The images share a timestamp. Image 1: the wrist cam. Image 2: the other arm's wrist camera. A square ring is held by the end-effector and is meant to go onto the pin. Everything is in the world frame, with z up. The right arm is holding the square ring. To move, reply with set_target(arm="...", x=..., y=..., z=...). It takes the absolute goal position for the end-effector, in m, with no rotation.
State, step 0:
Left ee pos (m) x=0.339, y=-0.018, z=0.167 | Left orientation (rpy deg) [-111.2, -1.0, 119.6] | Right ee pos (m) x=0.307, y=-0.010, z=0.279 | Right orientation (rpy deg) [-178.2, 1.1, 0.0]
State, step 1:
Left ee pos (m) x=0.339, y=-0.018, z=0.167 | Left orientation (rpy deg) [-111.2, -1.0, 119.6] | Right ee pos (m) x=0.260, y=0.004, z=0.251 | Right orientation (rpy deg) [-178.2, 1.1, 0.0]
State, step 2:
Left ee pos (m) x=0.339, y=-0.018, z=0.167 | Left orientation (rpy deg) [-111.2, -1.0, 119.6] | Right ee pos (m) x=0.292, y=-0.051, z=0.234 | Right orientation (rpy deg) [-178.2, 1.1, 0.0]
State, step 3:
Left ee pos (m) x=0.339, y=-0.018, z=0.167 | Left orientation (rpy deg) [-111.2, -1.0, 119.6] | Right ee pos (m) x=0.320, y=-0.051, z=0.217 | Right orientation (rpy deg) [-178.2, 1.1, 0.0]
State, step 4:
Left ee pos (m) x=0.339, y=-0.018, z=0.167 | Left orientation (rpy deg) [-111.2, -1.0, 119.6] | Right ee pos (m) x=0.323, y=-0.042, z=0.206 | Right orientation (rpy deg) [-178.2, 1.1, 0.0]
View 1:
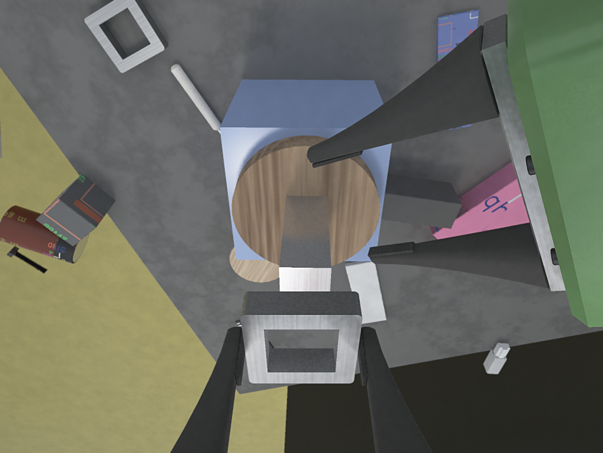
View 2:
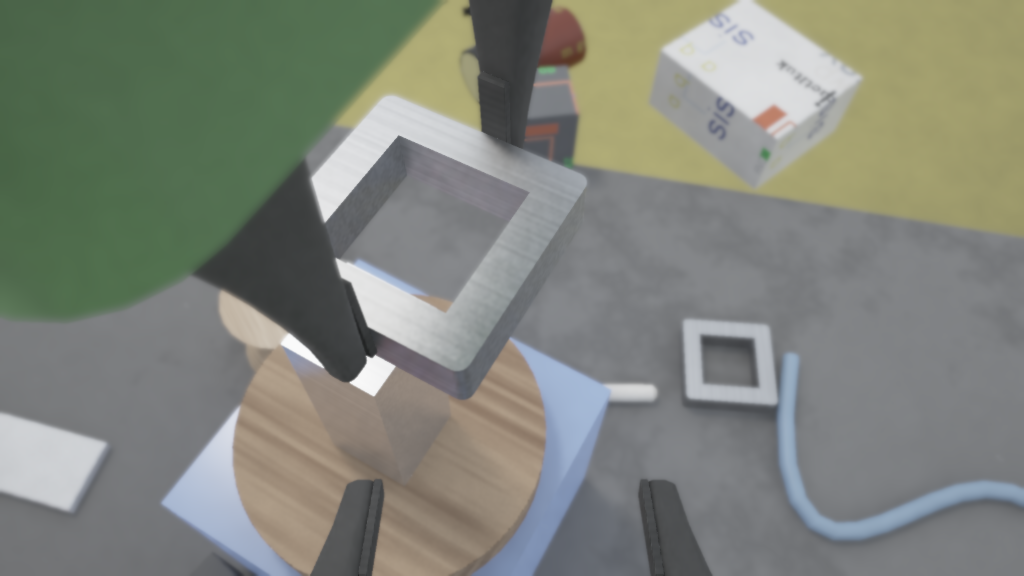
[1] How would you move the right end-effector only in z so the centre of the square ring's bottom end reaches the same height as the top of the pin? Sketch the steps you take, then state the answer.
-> Now at x=0.323, y=-0.042, z=0.206
Move by x=0.000, y=0.000, z=-0.041
x: 0.323 + 0.000 = 0.323
y: -0.042 + 0.000 = -0.042
z: 0.206 - 0.041 = 0.165
Final answer: set_target(arm="right", x=0.323, y=-0.042, z=0.165)
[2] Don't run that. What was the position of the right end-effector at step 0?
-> x=0.307, y=-0.010, z=0.279
